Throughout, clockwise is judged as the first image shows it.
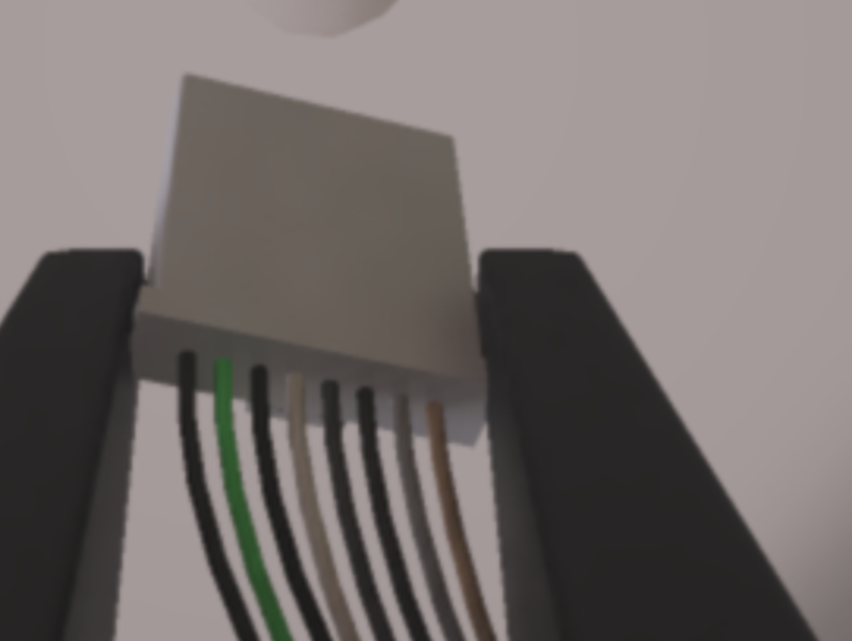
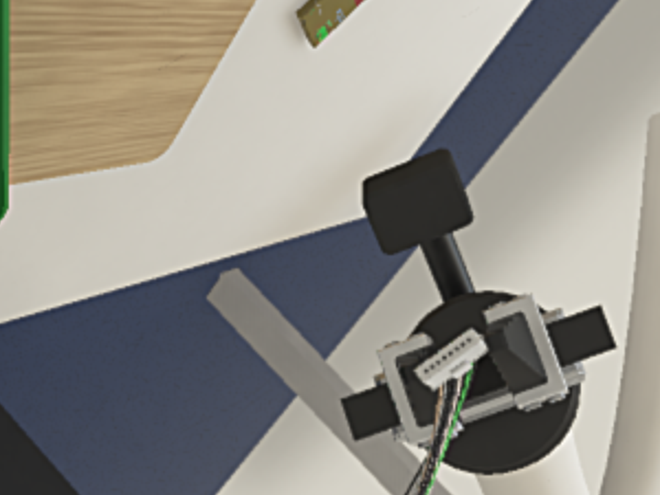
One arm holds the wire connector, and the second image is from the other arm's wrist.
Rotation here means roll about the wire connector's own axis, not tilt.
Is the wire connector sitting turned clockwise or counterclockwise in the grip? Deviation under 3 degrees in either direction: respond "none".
Clockwise
